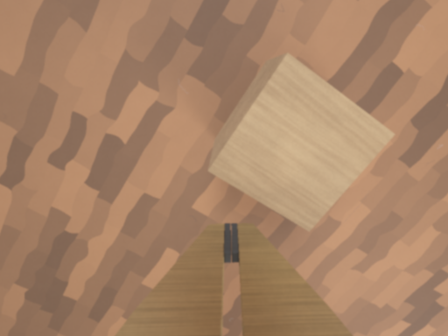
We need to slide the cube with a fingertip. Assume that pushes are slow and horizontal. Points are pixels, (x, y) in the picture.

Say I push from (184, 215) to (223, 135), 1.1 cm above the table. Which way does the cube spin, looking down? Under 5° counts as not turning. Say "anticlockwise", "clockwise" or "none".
clockwise
